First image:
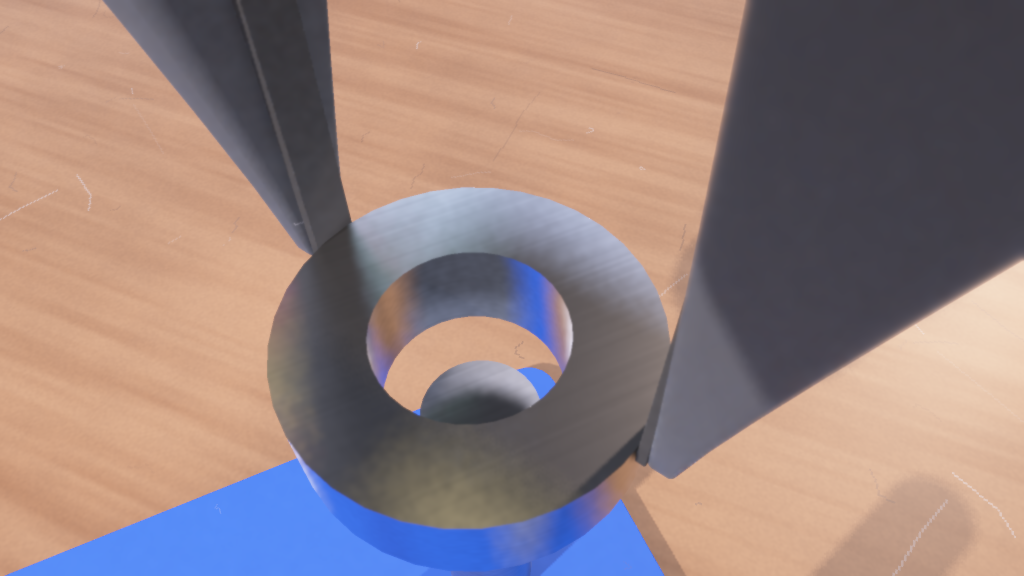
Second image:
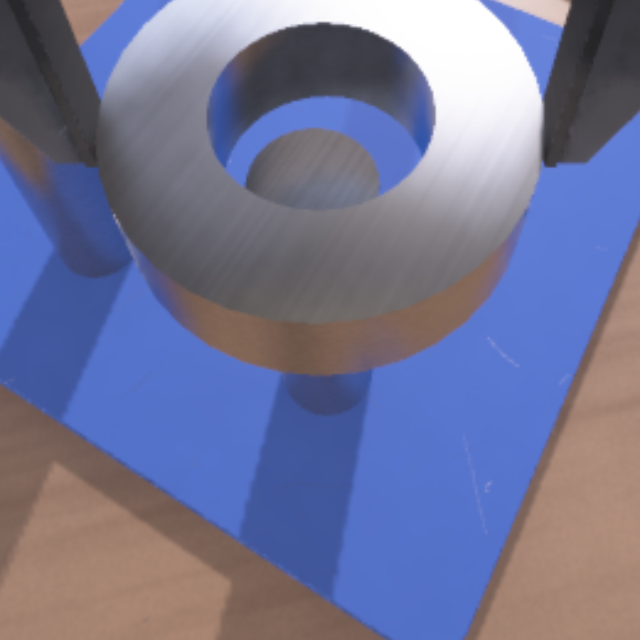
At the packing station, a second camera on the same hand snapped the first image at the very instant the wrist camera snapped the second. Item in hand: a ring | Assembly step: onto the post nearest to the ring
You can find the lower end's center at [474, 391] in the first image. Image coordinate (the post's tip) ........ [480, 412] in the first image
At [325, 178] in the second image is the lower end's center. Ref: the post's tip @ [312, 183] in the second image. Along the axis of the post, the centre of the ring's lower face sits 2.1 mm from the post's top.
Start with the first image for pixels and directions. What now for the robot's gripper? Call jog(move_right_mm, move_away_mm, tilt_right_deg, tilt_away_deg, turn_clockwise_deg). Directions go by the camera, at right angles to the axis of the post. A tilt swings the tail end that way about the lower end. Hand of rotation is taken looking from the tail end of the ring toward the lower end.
jog(0.5, -1.3, 0, 0, 0)
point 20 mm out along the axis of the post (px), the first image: [473, 294]
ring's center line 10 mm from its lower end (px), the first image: [470, 335]
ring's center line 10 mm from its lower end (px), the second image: [321, 113]
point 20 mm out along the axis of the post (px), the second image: [300, 42]
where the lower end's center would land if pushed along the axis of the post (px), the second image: [325, 190]
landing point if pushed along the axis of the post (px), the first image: [475, 401]
